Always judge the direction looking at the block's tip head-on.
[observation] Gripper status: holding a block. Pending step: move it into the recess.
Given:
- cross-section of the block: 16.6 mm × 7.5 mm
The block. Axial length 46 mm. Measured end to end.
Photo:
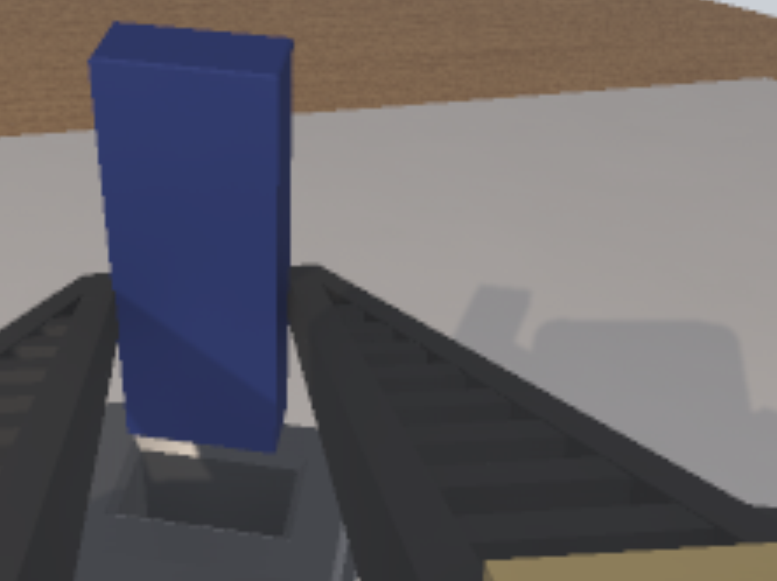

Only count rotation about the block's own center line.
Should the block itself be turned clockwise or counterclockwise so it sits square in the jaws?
clockwise
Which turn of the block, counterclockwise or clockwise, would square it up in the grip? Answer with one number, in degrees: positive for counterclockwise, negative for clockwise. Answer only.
-15
